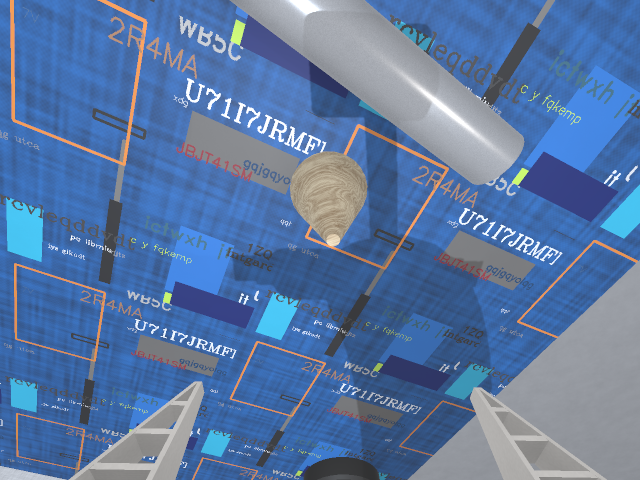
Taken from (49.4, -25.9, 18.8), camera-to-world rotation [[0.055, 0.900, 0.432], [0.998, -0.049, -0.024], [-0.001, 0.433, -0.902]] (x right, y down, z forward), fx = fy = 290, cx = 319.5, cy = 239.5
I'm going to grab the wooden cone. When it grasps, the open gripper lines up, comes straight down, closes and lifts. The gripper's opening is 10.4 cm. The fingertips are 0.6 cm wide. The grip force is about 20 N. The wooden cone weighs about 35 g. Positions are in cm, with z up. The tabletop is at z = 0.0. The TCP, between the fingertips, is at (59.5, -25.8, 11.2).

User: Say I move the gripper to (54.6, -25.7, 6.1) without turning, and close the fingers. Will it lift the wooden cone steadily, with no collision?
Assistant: Yes

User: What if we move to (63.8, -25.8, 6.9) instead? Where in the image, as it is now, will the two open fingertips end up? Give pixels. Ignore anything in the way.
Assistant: (246, 370) and (424, 374)

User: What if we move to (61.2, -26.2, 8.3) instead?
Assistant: (223, 358) and (430, 362)

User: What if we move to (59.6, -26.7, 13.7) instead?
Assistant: (142, 462) and (478, 468)

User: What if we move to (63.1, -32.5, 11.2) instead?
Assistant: (71, 447) and (306, 451)
